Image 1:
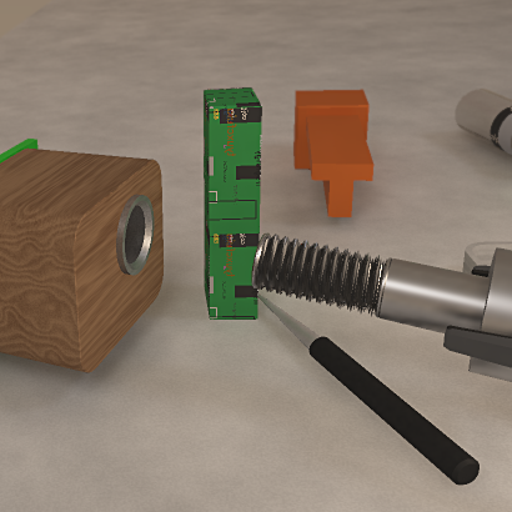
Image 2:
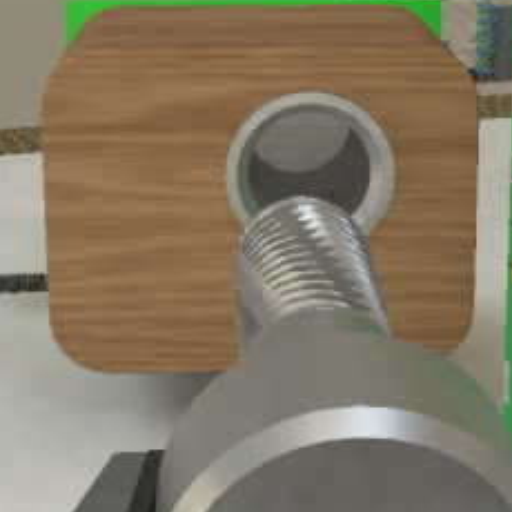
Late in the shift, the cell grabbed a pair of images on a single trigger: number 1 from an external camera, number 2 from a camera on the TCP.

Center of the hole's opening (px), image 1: (138, 235)
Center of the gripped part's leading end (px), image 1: (259, 260)
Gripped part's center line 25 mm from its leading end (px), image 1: (337, 277)
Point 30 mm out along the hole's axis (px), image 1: (219, 246)
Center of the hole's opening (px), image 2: (310, 175)
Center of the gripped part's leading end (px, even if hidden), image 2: (301, 257)
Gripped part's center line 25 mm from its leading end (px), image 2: (313, 329)
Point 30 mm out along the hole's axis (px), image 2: (321, 222)
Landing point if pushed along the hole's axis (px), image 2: (288, 182)
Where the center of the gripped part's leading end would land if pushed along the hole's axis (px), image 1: (135, 242)

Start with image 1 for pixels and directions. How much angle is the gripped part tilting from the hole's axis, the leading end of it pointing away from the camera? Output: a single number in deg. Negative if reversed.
-2.6

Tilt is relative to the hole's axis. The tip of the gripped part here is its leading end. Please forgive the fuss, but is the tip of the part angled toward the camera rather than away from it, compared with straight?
Yes

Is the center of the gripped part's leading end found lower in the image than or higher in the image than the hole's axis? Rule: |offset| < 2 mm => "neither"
Lower

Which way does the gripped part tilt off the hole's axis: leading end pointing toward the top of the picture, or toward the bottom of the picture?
Up

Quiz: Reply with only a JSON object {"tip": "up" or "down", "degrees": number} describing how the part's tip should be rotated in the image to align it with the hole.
{"tip": "down", "degrees": 4.4}

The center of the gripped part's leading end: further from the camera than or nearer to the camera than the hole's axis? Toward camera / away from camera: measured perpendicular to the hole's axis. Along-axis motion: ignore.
Nearer

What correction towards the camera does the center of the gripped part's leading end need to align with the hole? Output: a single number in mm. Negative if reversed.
-2.9

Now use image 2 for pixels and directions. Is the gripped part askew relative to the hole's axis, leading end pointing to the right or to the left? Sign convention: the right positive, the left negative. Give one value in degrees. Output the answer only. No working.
-0.4
